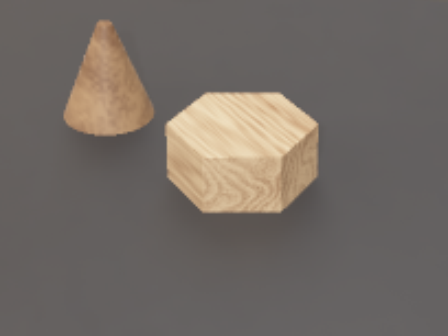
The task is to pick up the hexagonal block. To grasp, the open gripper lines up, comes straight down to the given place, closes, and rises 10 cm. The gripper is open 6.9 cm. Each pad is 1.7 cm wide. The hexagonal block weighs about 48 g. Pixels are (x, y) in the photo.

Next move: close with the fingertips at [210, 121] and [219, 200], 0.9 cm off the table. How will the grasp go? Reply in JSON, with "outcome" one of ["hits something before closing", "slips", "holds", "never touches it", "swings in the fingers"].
{"outcome": "holds"}
